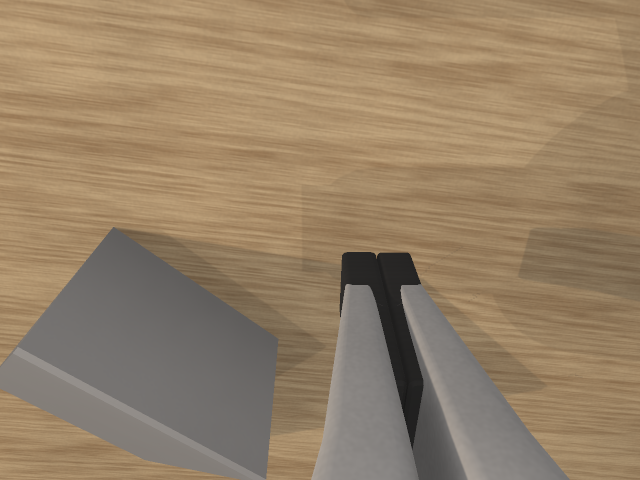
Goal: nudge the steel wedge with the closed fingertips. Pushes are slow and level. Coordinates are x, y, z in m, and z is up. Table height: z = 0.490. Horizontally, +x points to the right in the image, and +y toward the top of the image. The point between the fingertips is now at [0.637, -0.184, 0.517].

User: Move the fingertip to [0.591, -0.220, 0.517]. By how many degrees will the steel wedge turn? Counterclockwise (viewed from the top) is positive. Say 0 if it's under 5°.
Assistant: -16

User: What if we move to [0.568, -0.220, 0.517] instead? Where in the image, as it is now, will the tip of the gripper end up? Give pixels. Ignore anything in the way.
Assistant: [84, 406]
